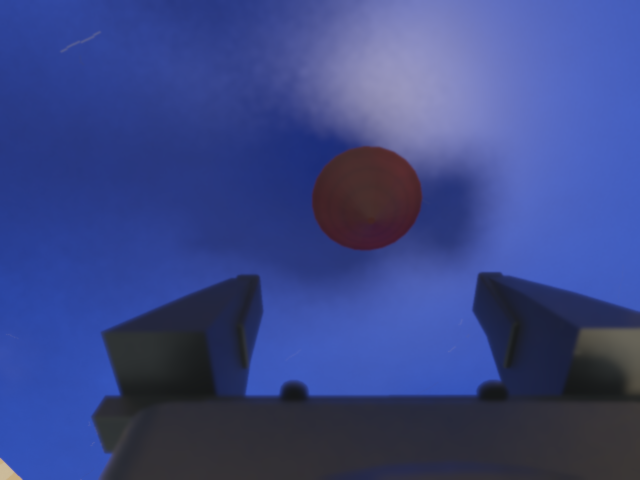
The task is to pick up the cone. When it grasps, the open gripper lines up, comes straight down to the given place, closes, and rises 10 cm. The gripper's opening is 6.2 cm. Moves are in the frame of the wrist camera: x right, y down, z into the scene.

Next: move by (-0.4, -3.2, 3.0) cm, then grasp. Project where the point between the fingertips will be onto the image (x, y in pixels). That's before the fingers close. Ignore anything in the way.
(345, 194)

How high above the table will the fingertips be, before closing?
0.8 cm

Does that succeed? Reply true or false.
false

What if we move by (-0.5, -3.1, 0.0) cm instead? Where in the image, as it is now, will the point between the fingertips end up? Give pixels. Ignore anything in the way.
(351, 187)

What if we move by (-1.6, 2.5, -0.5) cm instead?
(312, 383)

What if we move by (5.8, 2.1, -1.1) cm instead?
(592, 377)
